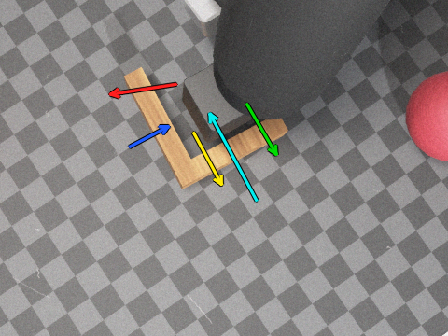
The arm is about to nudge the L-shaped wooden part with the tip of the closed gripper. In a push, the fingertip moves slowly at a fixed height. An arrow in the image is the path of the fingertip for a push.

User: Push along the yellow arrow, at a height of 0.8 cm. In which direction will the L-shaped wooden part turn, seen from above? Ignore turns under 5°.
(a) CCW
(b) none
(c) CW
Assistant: b
